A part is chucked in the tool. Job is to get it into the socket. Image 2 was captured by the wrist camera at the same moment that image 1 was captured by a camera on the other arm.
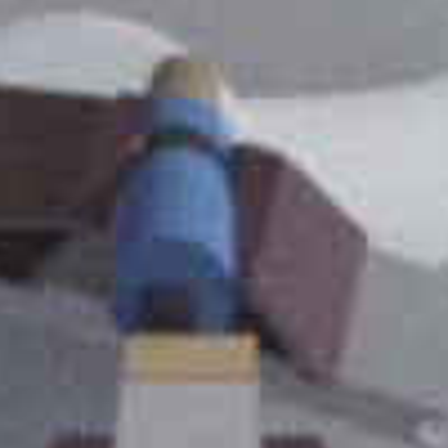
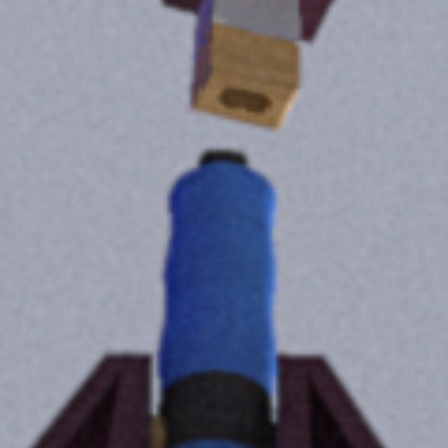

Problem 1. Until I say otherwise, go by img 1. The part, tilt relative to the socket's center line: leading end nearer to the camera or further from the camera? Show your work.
Leading end at [169, 327]
50 mm back along its center line: [182, 103]
If it were straight, that would be at [183, 88]
The difference has a component of 14.9 px further from the camera
At about 9.45 px/mm, that's 14.9 / 9.45 = 1.6 mm
Its rear end leans asin(1.6 / 50) = 2° that way, so its leading end points nearer to the camera
Final answer: Nearer
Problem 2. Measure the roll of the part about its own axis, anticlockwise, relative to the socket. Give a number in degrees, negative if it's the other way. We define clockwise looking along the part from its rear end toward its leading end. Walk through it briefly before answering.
Across its leading end, its midline runs from [142, 320] to [196, 334]
Matched to the socket, that would run from [141, 327] to [197, 327]
So it's rolled about 14° anticlockwise
Final answer: 14
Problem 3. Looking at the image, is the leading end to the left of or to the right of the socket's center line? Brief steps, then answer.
Leading end at [169, 327], socket at [191, 378]
Gap along the axis ≈ 7.1 mm
Pushed straight in, it lands at [166, 375]
Its miss has a component of 25.1 px to the left
Scale that way ≈ 13.49 px/mm
Offset = 25.1 / 13.49 = 1.9 mm
Final answer: Left
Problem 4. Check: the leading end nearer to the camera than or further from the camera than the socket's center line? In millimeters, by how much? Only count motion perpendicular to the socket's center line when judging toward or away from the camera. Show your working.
Img 1: leading end at [169, 327], socket at [191, 378]
Img 2: leading end at [223, 157], socket at [244, 101]
Let g be the gap along the axis, d the offset away from img 1's camera, and s the offset to the right in img 1
s ≈ -1.9 mm
In img 1 it looks 3.5 mm out along the axis: 0.47 g - 0.88 d - 0.01 s = 3.5
In img 2 it looks 5.1 mm out along the axis: 0.75 g - 0.63 d + 0.17 s = 5.1
Solving: g = 7.1 mm, d = -0.2 mm
Final answer: Nearer, 0.2 mm
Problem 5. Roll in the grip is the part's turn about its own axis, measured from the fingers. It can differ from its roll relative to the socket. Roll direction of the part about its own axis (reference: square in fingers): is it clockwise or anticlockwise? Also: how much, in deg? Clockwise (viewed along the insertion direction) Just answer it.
Clockwise, 4 degrees
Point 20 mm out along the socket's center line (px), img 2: [239, 281]
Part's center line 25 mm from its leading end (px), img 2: [215, 406]
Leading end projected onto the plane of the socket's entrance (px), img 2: [226, 98]
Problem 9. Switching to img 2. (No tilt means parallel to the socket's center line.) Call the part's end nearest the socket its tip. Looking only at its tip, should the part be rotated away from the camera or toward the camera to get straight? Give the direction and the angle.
Toward the camera, 2°
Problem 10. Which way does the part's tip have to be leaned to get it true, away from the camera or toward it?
Toward
